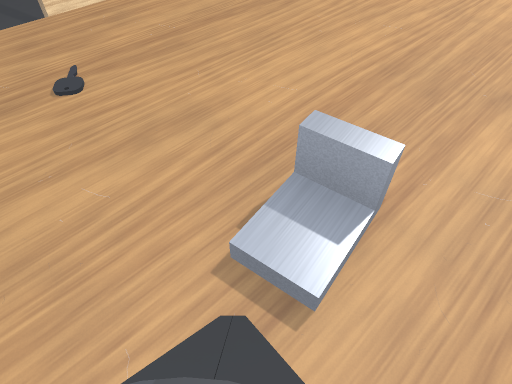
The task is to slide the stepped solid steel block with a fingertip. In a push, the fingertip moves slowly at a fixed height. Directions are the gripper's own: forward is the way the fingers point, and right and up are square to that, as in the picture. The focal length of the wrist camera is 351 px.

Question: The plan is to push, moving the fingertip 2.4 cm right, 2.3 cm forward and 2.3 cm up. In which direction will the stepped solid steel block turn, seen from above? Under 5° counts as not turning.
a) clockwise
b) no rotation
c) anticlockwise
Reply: b

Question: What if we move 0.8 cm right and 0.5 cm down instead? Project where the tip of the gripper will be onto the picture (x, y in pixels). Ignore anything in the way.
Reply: [252, 333]

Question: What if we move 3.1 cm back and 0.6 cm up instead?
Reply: [227, 342]
